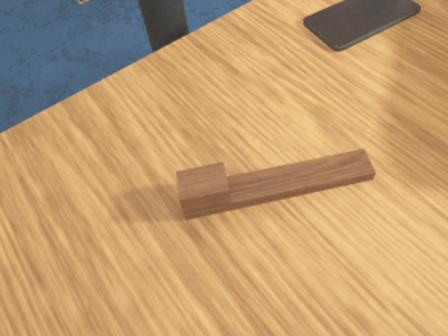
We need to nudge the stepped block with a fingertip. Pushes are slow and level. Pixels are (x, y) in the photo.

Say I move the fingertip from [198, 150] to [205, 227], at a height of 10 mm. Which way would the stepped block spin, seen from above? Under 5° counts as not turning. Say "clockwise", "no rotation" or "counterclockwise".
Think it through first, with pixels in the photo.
In the photo, it goes mostly down.
The center of mass is at [257, 184].
The push's line passes left of the center of mass.
Pushing down, left of the center of mass, turns it counterclockwise.
Answer: counterclockwise
